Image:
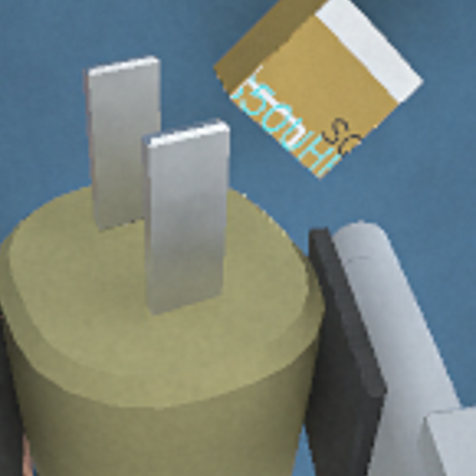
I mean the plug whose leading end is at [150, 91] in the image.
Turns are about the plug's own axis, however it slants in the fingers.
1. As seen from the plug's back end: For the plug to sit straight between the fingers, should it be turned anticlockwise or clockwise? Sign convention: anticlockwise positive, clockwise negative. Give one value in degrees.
19.7

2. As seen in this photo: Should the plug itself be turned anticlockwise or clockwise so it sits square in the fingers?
clockwise

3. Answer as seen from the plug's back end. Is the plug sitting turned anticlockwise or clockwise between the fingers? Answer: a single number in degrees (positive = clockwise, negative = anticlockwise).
19.7

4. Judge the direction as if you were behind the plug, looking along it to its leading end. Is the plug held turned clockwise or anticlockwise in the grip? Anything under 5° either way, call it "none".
clockwise
